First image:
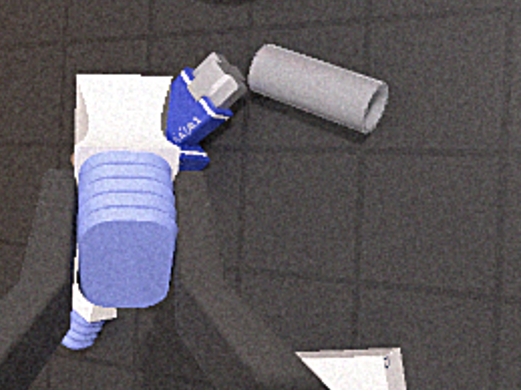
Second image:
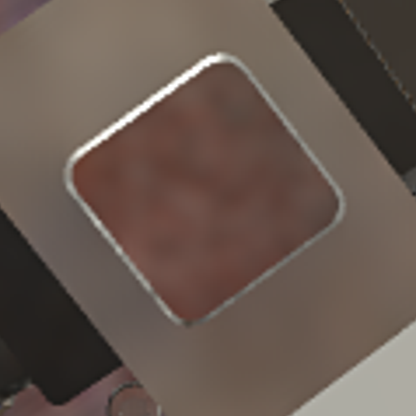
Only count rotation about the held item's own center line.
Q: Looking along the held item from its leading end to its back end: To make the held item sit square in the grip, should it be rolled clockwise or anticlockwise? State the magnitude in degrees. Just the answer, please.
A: 2.3° clockwise
